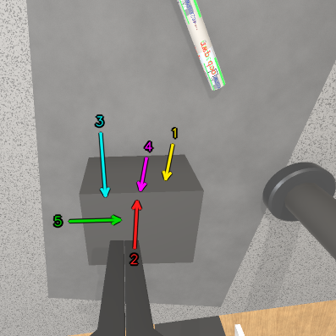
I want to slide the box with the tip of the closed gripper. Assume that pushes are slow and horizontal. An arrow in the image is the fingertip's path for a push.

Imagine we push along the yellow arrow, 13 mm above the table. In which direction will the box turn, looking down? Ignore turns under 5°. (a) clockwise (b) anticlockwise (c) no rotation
a
